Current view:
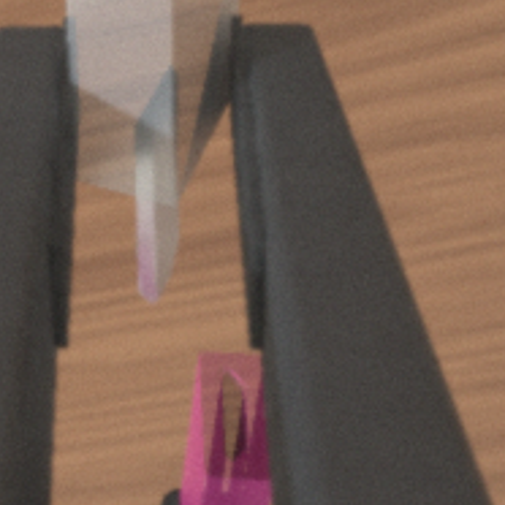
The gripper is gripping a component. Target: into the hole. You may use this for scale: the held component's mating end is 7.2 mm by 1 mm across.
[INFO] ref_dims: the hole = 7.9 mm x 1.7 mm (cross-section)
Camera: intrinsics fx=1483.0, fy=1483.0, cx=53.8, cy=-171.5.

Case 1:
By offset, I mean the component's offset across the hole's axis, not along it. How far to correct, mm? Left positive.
-7 mm

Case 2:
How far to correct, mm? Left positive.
-7 mm

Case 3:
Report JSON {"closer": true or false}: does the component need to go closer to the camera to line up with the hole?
{"closer": true}

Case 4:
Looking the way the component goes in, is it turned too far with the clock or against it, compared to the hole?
With it

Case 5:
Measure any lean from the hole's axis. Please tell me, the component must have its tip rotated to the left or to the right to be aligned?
To the left.
